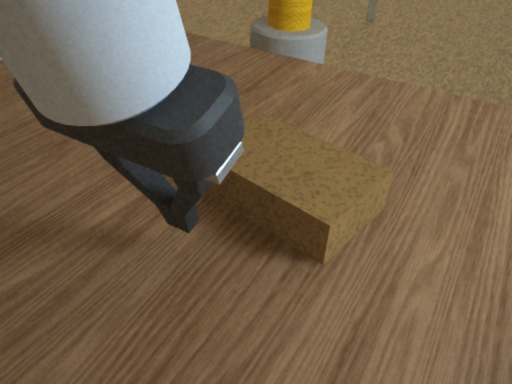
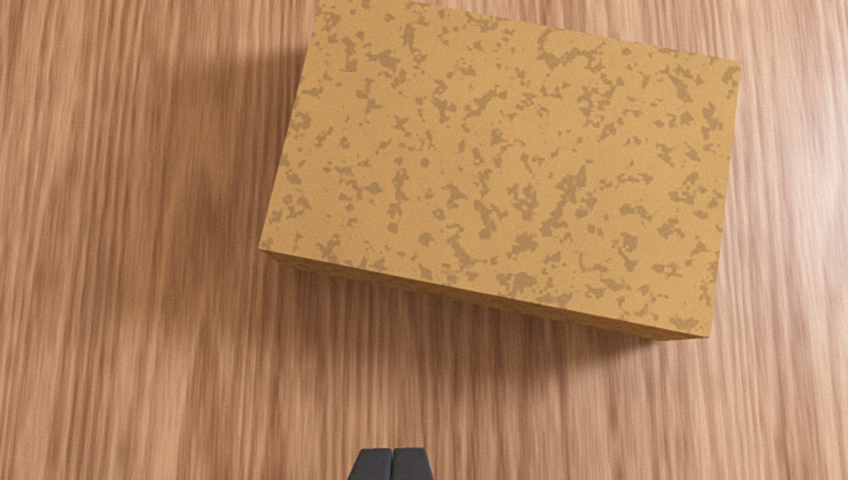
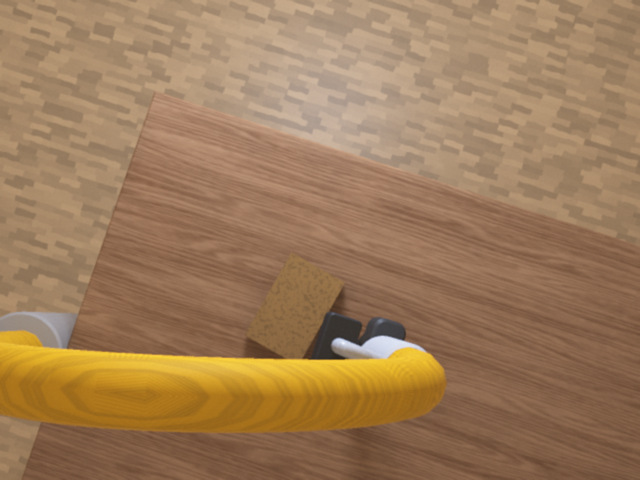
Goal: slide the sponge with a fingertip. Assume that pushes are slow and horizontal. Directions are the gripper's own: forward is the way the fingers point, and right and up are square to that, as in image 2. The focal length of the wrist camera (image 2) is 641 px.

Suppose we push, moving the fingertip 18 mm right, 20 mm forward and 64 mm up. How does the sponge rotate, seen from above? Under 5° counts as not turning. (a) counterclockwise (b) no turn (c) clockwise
c

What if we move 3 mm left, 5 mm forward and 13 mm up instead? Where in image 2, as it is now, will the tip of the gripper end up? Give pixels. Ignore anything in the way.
[379, 406]
